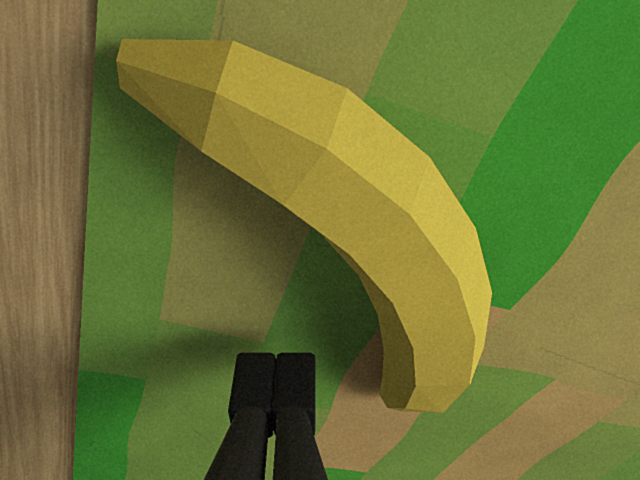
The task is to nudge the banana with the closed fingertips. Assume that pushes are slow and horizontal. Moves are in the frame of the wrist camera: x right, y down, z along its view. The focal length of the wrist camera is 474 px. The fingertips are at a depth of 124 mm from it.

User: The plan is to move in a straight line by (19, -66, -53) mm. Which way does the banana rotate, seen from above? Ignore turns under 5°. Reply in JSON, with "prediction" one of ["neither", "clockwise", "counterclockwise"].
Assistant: {"prediction": "clockwise"}

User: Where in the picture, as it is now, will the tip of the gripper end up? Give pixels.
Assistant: (373, 18)

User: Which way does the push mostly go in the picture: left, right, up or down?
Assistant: up

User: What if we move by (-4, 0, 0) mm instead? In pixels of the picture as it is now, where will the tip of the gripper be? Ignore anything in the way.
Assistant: (262, 367)

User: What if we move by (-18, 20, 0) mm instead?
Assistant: (206, 443)

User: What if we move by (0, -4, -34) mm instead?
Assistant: (261, 392)
